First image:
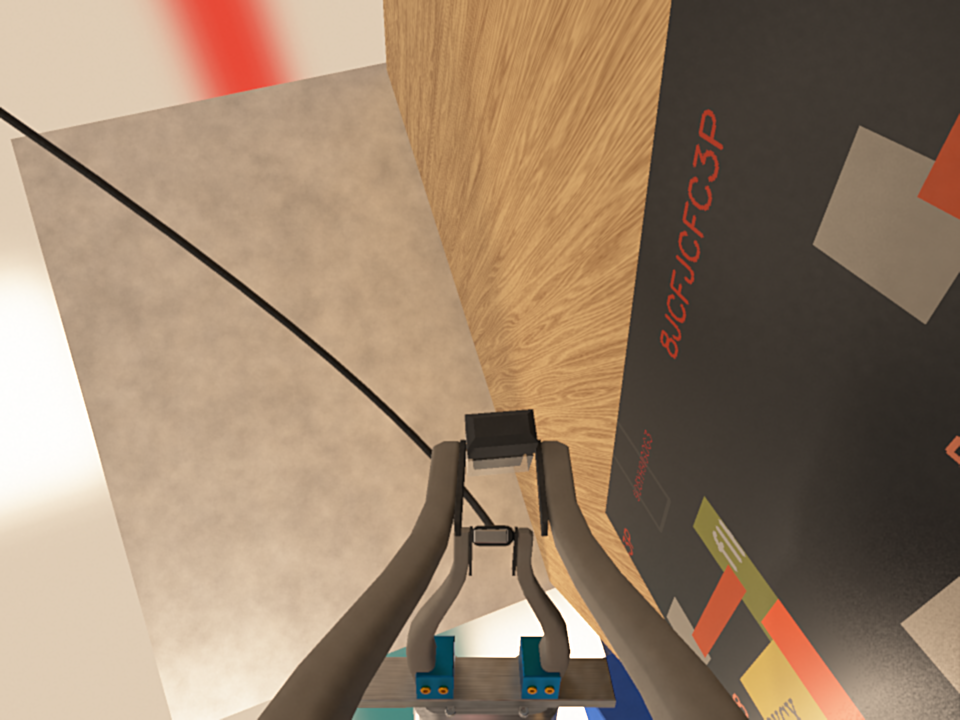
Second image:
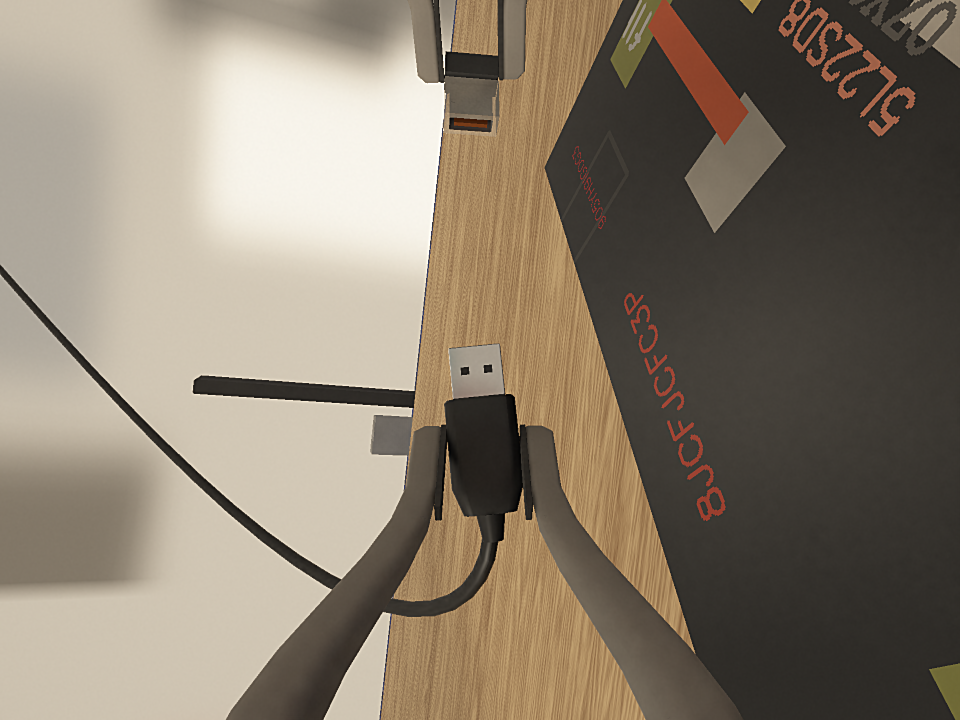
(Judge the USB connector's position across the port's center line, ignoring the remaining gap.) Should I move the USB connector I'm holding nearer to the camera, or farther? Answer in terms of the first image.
I should move it farther.
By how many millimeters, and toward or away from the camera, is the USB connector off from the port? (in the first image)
7 mm toward the camera.
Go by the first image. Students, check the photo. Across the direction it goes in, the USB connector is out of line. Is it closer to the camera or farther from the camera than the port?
Closer
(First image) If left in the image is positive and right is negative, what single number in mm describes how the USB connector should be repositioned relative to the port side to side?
+2 mm
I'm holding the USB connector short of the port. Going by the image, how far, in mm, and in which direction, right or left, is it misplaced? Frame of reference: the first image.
2 mm, right
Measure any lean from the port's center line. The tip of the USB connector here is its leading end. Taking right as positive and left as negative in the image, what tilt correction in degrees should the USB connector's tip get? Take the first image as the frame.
3°
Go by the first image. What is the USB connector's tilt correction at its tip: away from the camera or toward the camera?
The tip needs 11° away from the camera.
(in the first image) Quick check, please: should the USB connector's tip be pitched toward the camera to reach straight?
No
